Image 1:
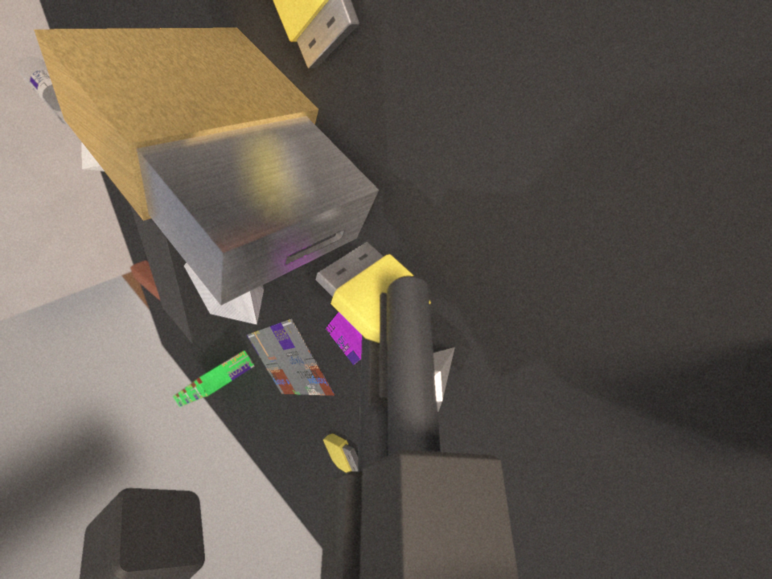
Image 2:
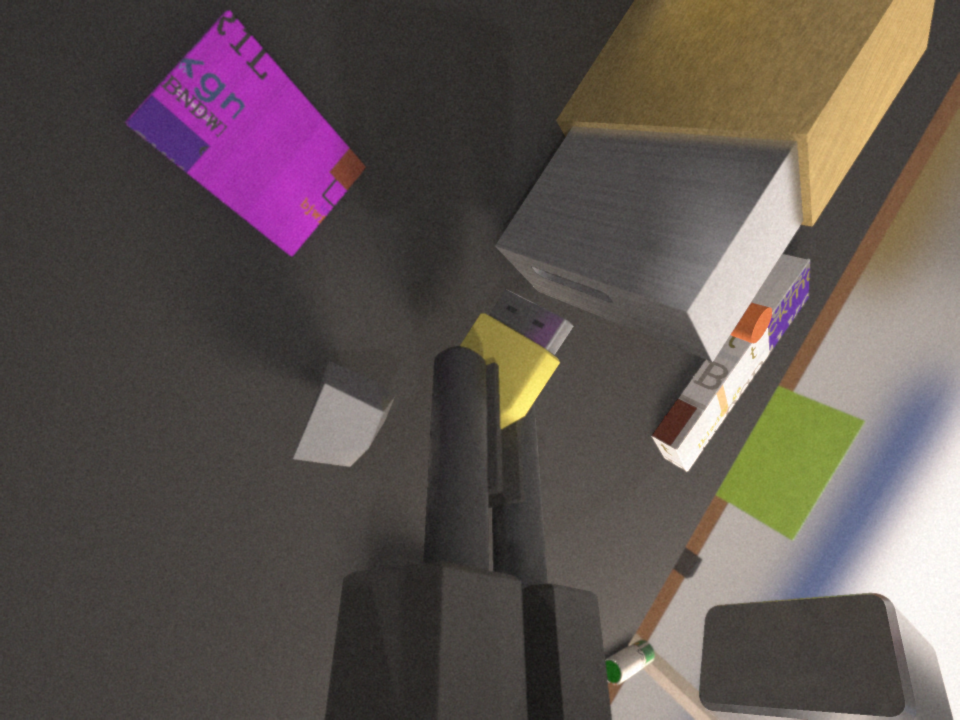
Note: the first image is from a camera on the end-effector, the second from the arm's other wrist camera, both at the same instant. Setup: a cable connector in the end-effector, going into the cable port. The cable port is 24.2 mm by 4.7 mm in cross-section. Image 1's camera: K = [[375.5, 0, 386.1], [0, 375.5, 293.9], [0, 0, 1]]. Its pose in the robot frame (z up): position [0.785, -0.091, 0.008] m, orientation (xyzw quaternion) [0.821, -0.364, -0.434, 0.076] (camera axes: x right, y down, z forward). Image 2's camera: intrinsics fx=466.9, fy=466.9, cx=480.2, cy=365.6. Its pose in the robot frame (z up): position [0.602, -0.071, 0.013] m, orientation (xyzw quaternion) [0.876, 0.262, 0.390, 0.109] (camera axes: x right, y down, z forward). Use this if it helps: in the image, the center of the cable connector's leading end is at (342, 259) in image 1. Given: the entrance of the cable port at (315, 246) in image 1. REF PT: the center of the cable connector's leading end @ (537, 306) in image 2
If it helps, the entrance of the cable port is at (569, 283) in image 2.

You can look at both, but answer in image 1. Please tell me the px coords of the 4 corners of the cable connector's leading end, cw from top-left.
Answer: (316, 272), (367, 240), (364, 248), (314, 280)

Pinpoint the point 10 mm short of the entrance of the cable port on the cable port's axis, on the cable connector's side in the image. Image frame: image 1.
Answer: (335, 268)

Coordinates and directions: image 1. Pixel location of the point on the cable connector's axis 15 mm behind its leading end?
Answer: (374, 290)

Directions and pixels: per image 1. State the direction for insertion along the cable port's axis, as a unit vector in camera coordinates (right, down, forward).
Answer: [-0.66, -0.72, 0.19]

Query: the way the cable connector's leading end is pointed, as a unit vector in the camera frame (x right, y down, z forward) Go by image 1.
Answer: [-0.71, -0.67, 0.20]

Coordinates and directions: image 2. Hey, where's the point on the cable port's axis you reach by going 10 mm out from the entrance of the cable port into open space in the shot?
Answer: (547, 317)

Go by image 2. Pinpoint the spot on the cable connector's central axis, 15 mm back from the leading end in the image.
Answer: (505, 356)

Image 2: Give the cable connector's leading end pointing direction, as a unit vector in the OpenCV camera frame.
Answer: [0.54, -0.84, -0.06]

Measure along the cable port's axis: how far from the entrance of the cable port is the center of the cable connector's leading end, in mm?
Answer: 8 mm

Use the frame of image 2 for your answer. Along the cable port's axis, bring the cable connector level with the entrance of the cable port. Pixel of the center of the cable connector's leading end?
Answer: (555, 278)

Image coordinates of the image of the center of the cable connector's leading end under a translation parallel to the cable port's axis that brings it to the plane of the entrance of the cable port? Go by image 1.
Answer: (326, 242)

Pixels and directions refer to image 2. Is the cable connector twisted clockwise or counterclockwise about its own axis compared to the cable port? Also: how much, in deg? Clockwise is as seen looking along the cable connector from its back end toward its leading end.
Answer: Counterclockwise, 2°

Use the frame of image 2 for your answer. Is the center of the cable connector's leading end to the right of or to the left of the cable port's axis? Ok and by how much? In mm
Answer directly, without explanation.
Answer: Left, 4 mm

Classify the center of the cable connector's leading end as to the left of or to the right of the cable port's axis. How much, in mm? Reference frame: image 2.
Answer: Left, 4 mm

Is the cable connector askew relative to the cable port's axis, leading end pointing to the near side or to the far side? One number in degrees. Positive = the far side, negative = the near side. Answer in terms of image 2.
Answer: -4

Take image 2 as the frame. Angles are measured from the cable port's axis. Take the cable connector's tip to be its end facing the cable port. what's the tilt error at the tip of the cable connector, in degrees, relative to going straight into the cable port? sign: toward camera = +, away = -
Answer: +4°

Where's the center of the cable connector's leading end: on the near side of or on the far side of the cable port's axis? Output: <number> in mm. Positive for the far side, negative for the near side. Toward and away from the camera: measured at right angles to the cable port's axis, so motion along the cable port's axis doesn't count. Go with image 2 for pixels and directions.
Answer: +3

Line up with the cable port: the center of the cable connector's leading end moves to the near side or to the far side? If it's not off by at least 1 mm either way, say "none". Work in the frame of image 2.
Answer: Near side

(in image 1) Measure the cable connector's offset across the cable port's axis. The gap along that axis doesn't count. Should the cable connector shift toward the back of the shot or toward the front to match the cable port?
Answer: Toward the front

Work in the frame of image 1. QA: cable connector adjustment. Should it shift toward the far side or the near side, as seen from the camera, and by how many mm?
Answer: Near side, 3 mm
